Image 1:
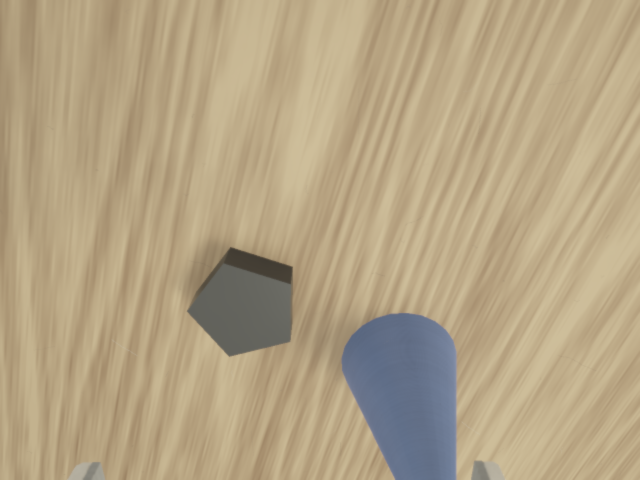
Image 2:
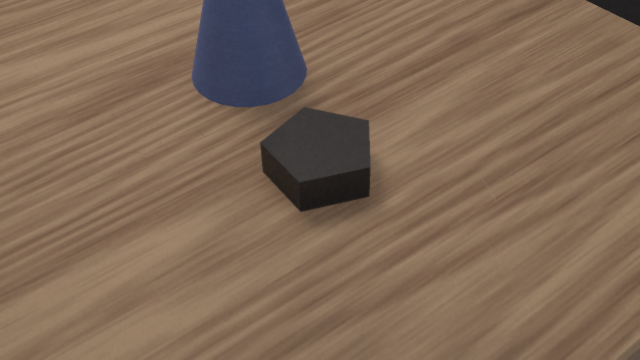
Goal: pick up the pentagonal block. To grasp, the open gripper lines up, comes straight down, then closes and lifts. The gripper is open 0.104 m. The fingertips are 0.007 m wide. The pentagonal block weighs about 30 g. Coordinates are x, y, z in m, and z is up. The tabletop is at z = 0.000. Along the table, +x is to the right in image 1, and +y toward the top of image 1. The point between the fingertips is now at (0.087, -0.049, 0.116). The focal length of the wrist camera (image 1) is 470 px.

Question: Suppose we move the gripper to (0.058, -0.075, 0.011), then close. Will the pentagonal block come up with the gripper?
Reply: Yes

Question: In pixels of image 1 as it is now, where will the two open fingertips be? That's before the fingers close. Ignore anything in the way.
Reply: (143, 330) and (346, 329)

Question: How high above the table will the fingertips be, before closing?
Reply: 0.011 m
